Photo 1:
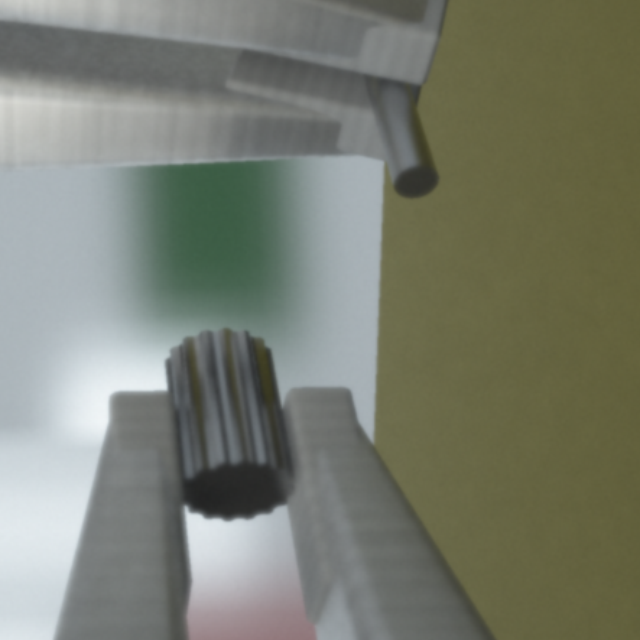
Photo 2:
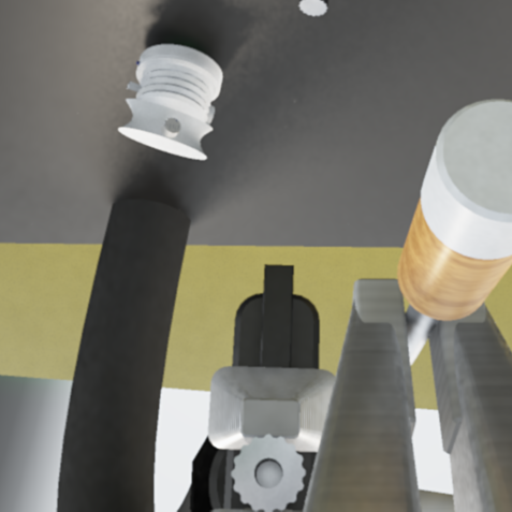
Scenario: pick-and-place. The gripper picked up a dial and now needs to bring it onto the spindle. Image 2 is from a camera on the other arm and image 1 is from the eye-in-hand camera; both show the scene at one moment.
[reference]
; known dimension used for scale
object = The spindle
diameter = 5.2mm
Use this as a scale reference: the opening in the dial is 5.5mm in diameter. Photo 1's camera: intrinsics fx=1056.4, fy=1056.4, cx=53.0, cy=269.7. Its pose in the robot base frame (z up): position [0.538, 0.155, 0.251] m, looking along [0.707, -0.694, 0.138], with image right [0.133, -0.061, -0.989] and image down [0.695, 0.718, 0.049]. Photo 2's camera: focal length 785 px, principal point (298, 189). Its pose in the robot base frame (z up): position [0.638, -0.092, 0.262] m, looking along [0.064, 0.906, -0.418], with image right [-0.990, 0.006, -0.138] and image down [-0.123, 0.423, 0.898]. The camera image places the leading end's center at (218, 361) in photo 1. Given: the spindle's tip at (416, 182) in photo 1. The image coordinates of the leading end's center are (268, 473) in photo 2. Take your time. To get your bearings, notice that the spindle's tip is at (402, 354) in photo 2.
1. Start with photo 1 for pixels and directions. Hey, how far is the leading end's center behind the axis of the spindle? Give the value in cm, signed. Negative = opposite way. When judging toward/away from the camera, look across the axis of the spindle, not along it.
1.84
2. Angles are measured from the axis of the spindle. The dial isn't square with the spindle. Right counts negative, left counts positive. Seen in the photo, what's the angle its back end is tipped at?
-2.1°
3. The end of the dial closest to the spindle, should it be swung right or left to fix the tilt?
It should be swung right.
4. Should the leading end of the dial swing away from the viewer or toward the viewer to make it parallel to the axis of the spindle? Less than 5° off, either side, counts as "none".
none
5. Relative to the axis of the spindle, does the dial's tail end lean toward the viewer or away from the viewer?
Away
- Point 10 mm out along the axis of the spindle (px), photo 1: (434, 241)
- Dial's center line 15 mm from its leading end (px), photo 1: (231, 460)
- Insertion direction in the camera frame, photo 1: [0.04, -0.72, 0.70]
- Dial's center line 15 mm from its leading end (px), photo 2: (269, 474)
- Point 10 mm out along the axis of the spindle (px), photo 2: (396, 365)
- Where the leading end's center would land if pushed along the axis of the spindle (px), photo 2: (266, 470)
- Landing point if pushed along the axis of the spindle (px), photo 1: (214, 319)
